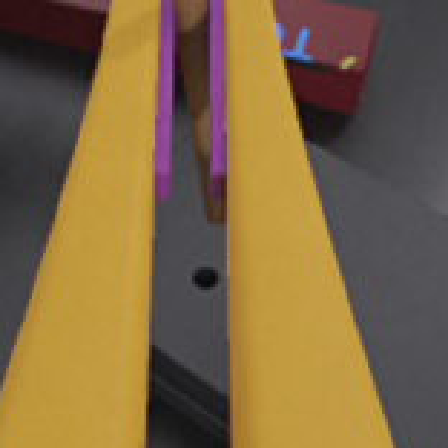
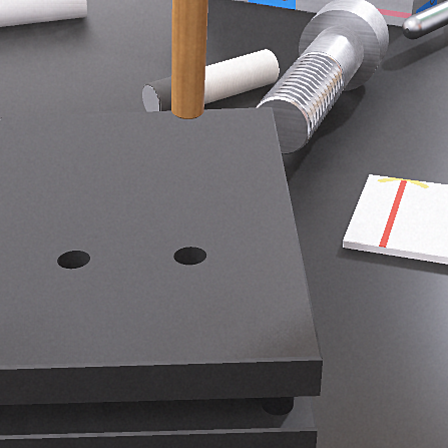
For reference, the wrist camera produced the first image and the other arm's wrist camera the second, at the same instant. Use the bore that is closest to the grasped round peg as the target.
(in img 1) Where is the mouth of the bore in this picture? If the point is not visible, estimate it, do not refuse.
[206, 278]
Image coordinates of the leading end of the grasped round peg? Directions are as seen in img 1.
[219, 216]
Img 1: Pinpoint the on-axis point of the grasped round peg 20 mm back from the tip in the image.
[209, 142]
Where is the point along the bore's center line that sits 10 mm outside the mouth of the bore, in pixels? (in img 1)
[206, 249]
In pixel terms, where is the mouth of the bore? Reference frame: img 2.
[190, 255]
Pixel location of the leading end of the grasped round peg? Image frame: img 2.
[187, 112]
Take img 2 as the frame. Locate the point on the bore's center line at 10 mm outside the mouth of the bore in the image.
[187, 202]
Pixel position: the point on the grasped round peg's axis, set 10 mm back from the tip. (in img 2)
[189, 49]
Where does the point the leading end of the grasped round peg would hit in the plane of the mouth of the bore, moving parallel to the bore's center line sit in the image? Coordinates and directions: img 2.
[193, 246]
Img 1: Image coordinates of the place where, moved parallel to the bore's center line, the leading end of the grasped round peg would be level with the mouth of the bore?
[216, 287]
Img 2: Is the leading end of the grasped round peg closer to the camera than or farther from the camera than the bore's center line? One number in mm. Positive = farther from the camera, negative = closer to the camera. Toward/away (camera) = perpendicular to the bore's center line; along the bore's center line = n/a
2.9
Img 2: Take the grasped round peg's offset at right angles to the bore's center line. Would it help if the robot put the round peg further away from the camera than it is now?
No
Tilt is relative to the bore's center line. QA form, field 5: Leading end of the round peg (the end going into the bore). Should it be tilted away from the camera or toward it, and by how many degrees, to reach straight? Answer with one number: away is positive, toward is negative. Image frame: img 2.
-5°
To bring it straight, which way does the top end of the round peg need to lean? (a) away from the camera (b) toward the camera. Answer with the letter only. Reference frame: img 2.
a
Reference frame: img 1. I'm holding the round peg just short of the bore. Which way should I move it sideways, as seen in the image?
Left.
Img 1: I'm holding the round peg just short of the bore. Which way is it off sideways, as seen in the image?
Right.
